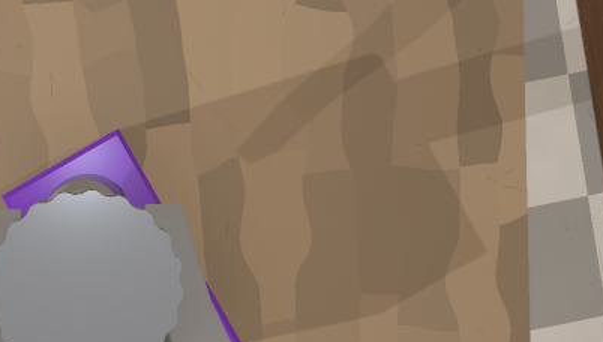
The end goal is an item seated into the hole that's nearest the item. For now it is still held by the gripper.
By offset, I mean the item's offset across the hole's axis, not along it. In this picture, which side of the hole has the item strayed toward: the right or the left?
It has strayed toward the left.
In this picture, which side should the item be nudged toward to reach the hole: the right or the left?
It should be nudged toward the right.
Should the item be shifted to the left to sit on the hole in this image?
No
